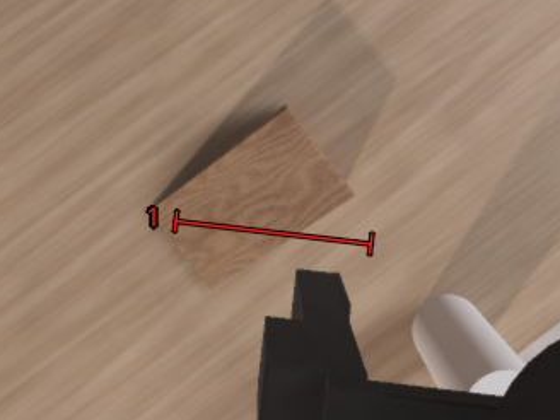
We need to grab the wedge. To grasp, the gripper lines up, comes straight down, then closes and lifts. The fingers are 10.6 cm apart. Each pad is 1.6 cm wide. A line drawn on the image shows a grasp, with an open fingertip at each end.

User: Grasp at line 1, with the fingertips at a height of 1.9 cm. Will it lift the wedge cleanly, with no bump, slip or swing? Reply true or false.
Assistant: false
